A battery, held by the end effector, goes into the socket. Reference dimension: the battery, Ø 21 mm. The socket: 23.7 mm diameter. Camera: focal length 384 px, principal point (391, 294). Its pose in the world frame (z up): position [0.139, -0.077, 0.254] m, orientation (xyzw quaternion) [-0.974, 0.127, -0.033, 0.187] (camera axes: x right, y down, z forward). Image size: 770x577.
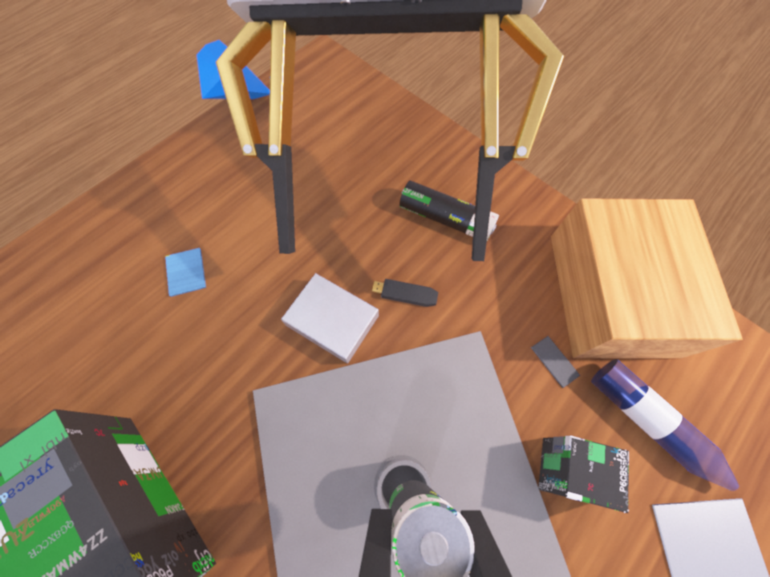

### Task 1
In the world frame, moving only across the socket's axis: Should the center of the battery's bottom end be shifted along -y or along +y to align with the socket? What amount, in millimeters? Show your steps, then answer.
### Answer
Move right ≈ -2.3 mm, along [0.97, -0.26, 0.00]
Move down in the image ≈ -3.5 mm, along [-0.26, -0.97, 0.00]
y: -2.3 × -0.26 + -3.5 × -0.97 = 4.0 mm
Answer: +y, 4.0 mm
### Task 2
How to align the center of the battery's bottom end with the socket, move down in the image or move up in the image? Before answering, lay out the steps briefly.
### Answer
Tip at (413, 507), socket at (404, 490)
Gap along the axis ≈ 32.3 mm
Pushed straight in, it lands at (409, 498)
Its miss has a component of 7.8 px down in the image
Scale that way ≈ 2.23 px/mm
Offset = 7.8 / 2.23 = 3.5 mm
Answer: Up
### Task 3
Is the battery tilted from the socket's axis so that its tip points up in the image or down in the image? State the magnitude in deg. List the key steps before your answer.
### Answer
Tip at (413, 507)
50 mm back along its center line: (425, 531)
If it were straight, that would be at (425, 530)
The difference has a component of 0.7 px down in the image
At about 3.81 px/mm, that's 0.7 / 3.81 = 0.2 mm
Its rear end leans asin(0.2 / 50) = 0° that way
Answer: 0 degrees
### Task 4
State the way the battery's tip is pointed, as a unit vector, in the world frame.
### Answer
[0.00, 0.00, -1.00]
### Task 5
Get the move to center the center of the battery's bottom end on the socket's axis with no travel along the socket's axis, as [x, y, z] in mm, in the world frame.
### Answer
[-1.3, 4.0, 0.0]
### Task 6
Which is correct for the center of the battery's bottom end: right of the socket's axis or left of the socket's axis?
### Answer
Right
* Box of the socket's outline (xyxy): [381, 465, 427, 517]
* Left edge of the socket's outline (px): (381, 490)
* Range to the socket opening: 21.8 cm
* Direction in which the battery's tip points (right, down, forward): [-0.02, 0.37, 0.93]
